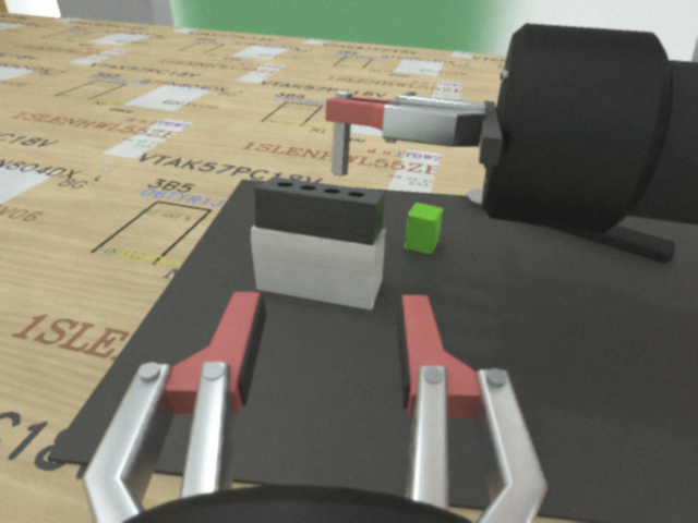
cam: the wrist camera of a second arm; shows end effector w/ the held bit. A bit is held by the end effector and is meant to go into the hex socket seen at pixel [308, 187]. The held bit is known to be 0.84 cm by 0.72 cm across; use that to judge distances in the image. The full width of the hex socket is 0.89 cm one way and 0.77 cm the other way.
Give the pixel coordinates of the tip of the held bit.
(339, 174)
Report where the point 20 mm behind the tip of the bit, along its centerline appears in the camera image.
(341, 132)
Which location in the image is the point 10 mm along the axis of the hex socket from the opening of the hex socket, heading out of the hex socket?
(308, 167)
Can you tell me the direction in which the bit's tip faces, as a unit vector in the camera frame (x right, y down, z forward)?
[-0.07, 0.91, 0.41]
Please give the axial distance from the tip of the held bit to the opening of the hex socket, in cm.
0.8
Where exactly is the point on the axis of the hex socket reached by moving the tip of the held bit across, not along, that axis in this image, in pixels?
(308, 171)
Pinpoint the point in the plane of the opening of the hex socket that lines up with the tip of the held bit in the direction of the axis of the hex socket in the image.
(338, 190)
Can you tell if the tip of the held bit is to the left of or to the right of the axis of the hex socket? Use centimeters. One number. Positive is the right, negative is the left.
1.5
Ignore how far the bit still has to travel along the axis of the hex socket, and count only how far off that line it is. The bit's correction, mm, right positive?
-15 mm
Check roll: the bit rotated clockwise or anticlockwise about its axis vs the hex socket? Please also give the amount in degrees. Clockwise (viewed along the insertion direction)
Unclear from this view: somewhere between 24° clockwise and 5° anticlockwise. I'd look again from closer, or from another side.
